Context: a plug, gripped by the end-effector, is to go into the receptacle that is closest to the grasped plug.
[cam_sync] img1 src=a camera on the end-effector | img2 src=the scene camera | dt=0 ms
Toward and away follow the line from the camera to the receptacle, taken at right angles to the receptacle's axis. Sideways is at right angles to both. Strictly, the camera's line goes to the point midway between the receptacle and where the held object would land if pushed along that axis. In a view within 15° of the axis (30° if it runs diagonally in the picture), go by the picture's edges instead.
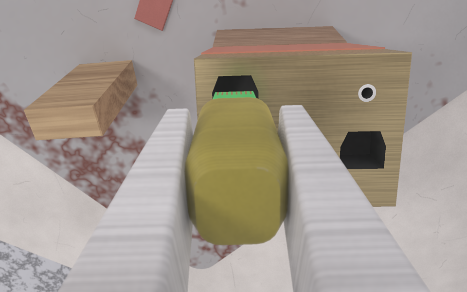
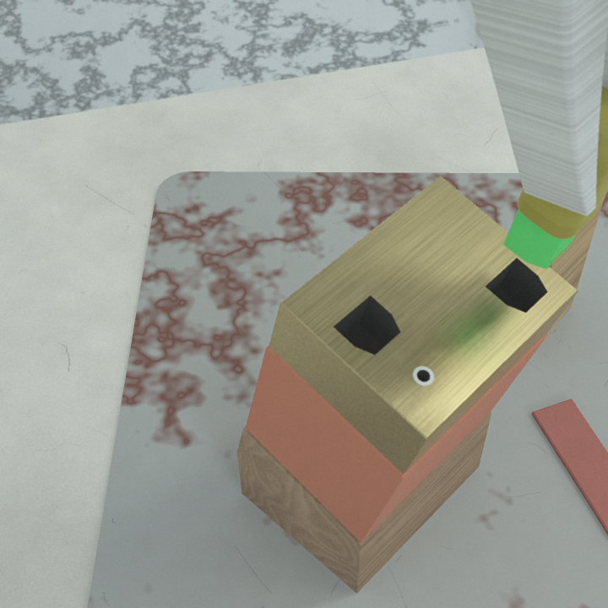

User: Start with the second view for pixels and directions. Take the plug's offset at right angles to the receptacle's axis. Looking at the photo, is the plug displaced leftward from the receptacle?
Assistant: Yes

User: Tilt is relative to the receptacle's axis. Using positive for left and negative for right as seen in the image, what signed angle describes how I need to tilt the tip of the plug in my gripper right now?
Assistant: 4°
